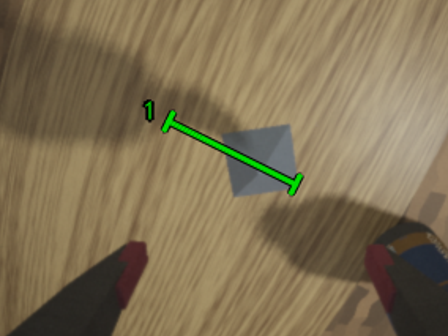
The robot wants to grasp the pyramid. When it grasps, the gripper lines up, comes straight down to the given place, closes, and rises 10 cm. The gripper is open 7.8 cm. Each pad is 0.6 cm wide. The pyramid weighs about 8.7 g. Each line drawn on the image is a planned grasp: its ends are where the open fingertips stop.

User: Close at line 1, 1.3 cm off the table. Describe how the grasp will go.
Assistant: It slips out of the fingers as they lift.
